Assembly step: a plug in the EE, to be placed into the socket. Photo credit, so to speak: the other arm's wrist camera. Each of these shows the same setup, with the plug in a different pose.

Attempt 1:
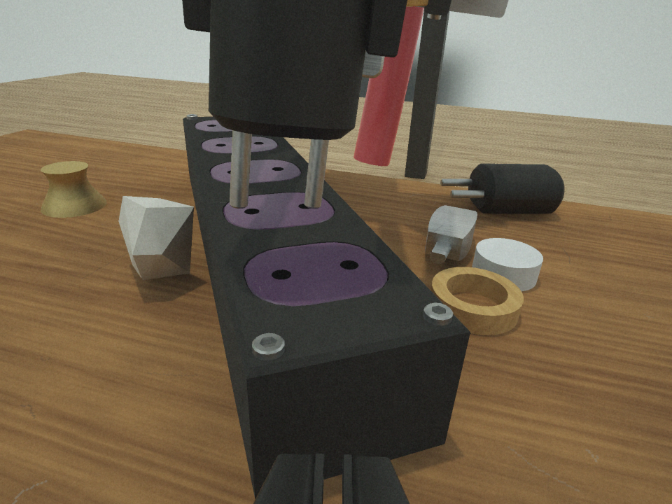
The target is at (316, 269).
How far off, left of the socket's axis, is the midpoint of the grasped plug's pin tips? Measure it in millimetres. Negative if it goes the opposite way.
+10
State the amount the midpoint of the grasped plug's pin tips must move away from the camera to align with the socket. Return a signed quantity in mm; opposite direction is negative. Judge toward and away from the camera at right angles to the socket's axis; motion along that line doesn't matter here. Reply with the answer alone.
-1
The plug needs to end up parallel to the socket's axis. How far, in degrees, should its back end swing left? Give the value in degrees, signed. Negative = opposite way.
+6
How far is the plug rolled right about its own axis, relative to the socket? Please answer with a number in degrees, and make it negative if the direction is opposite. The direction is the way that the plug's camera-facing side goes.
+3
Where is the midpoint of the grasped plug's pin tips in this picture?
(276, 206)
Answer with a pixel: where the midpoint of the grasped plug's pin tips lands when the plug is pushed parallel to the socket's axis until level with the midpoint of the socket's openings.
(278, 267)
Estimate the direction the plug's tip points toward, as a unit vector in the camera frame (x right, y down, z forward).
[-0.13, 0.92, 0.37]

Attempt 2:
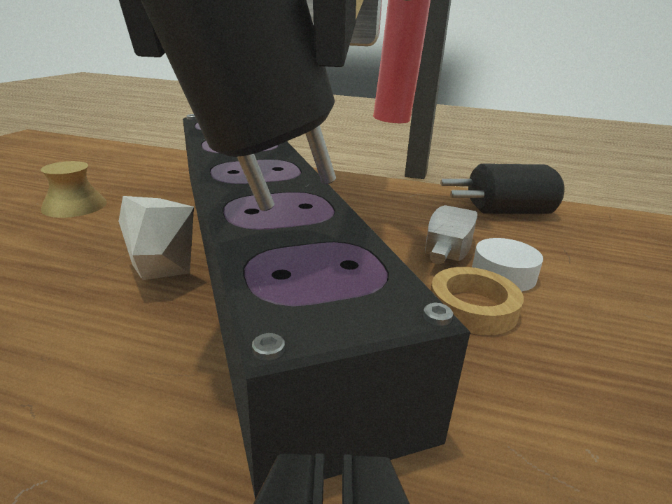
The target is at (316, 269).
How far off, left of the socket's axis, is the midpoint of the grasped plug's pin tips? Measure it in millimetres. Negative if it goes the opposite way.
+5
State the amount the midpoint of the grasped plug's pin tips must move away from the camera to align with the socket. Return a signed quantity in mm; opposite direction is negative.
-16
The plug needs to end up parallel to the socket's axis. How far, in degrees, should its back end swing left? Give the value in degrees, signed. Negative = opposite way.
-19
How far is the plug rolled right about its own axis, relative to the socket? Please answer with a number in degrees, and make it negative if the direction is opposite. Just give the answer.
0
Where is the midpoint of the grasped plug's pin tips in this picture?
(298, 194)
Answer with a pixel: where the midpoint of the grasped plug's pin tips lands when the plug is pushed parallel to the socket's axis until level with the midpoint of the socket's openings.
(298, 242)
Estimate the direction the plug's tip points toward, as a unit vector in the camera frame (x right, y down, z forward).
[0.28, 0.79, 0.54]

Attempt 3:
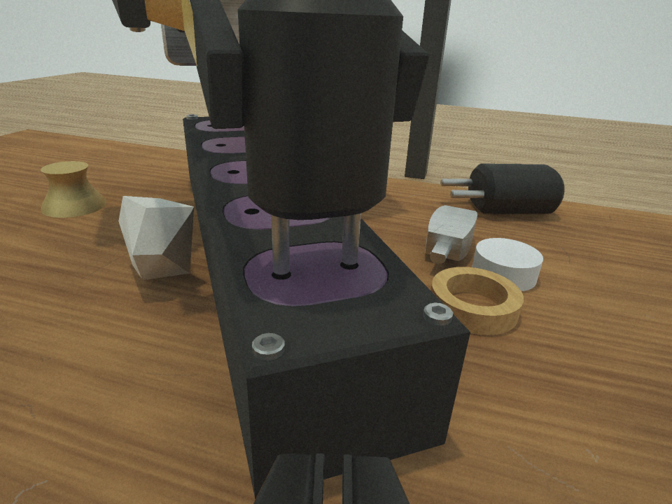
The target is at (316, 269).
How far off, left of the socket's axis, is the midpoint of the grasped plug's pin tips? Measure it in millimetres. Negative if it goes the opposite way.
0
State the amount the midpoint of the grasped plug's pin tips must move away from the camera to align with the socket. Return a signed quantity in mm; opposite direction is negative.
0
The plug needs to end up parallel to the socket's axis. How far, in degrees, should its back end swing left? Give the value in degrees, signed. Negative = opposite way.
0
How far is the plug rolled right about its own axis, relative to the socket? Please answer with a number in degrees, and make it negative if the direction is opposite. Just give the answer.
0
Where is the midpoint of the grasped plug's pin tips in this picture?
(316, 266)
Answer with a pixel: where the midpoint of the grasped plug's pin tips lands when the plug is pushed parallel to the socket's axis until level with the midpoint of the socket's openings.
(316, 269)
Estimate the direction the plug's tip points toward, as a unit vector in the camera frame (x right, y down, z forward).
[-0.04, 0.88, 0.47]

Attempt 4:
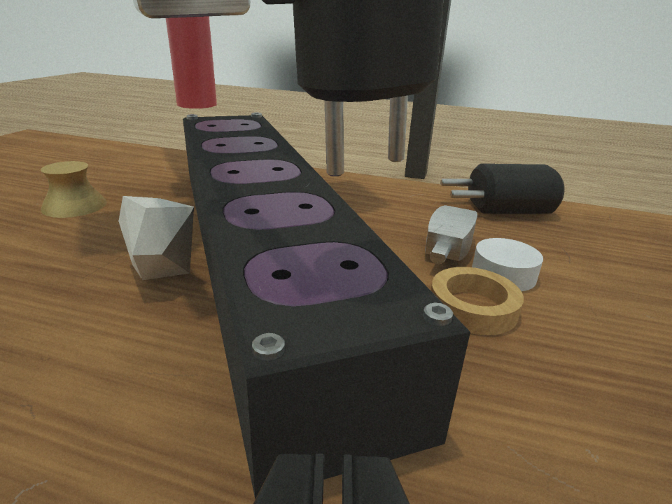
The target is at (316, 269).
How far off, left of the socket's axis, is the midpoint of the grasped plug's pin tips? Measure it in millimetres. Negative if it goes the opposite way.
-12
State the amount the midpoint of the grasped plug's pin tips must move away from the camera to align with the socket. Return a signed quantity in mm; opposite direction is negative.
-9
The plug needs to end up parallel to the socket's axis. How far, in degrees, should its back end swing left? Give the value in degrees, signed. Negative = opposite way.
-4
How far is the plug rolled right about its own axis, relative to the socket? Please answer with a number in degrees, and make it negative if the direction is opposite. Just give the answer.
+12
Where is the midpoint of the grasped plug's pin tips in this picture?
(366, 166)
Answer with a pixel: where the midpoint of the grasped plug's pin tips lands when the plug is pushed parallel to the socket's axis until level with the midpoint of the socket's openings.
(360, 255)
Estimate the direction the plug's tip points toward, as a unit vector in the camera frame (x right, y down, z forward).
[0.02, 0.87, 0.49]

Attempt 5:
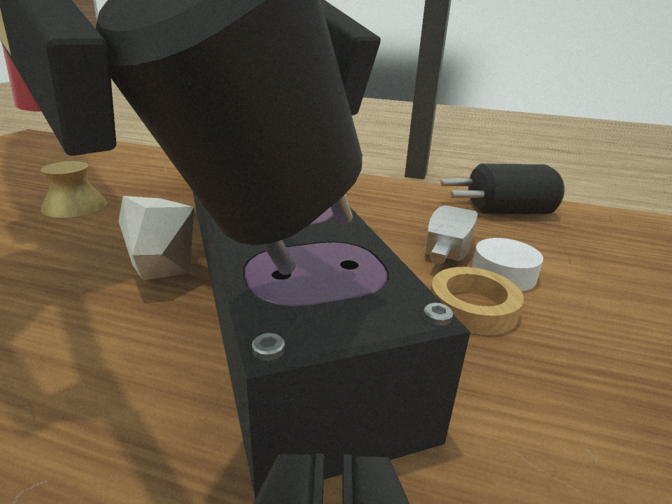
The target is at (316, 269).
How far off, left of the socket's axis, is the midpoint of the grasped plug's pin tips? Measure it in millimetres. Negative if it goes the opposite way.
0
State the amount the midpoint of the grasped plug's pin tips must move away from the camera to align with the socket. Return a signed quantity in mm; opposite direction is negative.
+5
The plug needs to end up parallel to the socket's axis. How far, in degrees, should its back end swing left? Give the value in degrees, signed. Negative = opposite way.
-17
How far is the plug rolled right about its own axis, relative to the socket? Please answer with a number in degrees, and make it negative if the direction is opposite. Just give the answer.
+19
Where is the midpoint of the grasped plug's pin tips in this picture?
(316, 243)
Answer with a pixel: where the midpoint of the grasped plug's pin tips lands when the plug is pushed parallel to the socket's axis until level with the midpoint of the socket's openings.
(316, 279)
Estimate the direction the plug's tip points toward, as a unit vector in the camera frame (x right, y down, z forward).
[0.25, 0.57, 0.78]

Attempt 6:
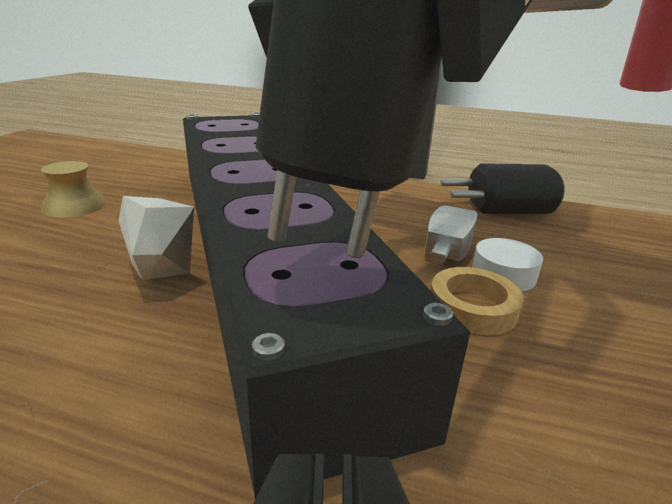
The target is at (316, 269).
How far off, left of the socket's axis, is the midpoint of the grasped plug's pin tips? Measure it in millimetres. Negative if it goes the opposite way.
0
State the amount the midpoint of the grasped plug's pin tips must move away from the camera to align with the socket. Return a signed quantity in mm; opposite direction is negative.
+9
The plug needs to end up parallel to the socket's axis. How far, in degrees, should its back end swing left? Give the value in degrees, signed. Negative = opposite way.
+9
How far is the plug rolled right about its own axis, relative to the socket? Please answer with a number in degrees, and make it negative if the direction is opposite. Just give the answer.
-22
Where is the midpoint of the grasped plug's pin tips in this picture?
(315, 247)
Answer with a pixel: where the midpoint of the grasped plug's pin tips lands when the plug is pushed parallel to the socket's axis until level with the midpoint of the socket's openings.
(314, 287)
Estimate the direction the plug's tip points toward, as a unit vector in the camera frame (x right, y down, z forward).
[-0.20, 0.89, 0.41]

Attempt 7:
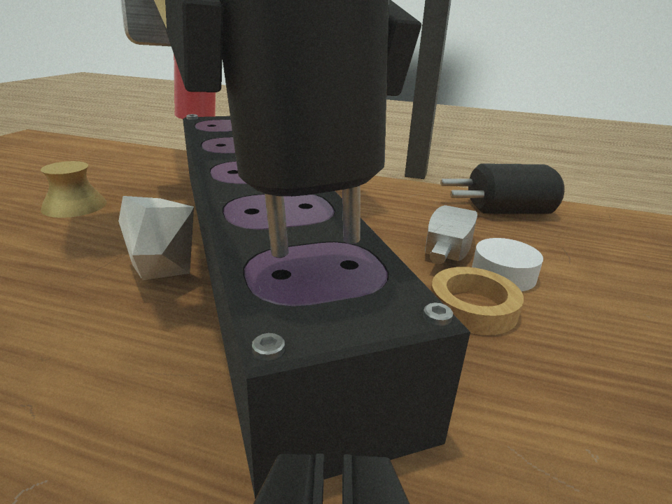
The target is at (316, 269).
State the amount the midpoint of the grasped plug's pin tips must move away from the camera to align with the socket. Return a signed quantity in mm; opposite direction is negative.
+3
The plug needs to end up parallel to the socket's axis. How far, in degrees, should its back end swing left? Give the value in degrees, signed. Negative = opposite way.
-4
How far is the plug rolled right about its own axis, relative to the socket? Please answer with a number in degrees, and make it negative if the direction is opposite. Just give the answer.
0
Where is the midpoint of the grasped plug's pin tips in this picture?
(316, 247)
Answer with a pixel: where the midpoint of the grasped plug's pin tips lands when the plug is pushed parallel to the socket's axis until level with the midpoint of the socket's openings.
(316, 274)
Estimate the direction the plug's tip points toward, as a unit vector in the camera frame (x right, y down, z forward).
[0.03, 0.87, 0.48]

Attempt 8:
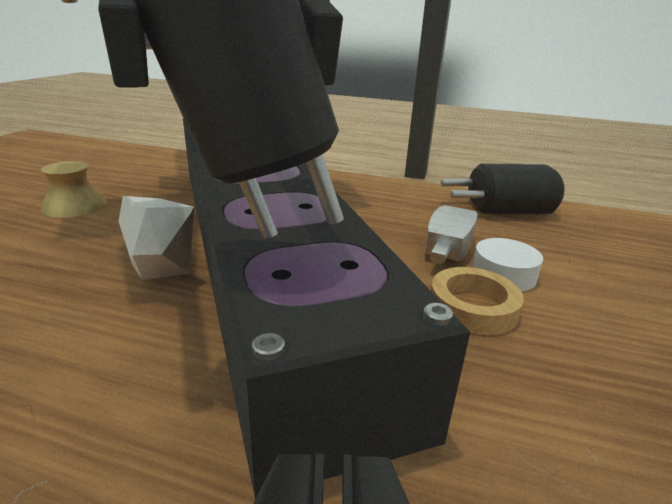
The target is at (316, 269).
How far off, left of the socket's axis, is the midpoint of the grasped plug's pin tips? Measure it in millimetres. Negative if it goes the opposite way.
+4
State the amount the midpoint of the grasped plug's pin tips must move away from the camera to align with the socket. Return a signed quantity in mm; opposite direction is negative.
-3
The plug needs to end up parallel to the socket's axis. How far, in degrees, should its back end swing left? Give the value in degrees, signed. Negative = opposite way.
-20
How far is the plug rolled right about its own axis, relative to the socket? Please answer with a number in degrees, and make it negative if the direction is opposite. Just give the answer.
-32
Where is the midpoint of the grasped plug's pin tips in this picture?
(302, 229)
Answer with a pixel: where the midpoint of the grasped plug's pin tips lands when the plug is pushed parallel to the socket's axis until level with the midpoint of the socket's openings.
(302, 263)
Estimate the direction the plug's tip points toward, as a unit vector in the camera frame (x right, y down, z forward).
[0.31, 0.87, 0.39]
